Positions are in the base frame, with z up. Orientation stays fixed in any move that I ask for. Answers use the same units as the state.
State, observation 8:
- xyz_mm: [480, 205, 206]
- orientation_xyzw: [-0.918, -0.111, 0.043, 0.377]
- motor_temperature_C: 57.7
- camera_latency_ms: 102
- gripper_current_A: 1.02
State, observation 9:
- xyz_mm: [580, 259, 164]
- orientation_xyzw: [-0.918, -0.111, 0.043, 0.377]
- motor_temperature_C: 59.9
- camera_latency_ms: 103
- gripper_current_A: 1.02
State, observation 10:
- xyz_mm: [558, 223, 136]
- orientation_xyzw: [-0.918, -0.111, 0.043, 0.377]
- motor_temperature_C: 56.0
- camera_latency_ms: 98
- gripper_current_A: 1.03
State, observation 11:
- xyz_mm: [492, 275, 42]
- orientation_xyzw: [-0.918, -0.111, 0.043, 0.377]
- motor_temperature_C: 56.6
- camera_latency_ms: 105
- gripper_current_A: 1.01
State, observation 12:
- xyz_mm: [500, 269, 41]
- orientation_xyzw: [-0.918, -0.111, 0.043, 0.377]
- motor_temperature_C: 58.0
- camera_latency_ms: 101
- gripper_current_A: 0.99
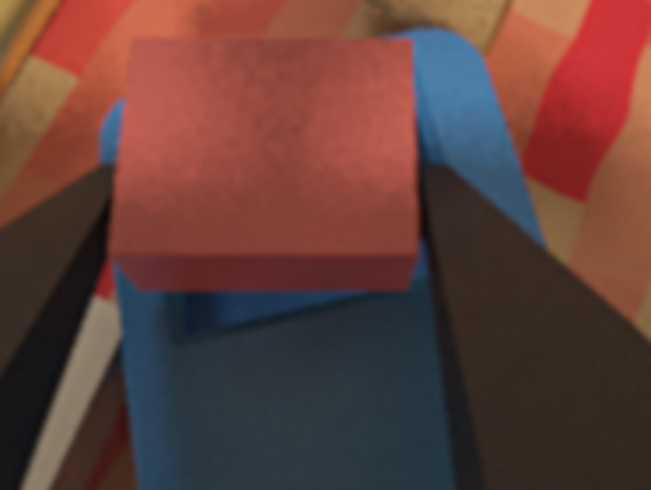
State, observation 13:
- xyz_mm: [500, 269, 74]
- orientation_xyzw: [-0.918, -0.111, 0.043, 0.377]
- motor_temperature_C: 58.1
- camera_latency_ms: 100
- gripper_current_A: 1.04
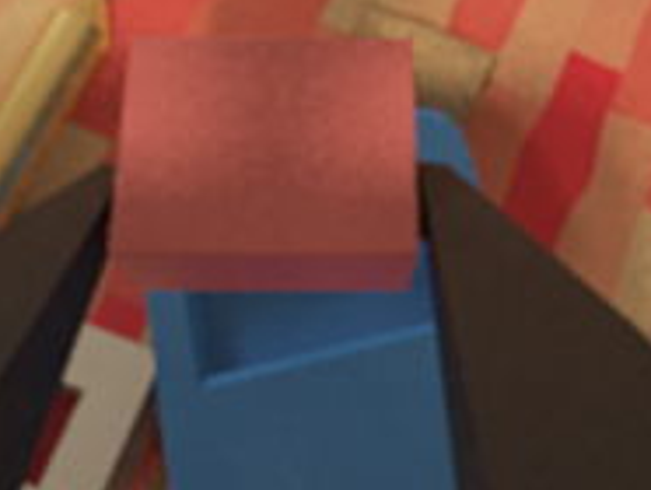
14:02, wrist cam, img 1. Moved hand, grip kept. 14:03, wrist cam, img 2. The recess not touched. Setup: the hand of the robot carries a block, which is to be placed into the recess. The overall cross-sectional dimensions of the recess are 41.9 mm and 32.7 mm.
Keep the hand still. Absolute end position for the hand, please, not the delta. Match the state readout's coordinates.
[500, 269, 74]
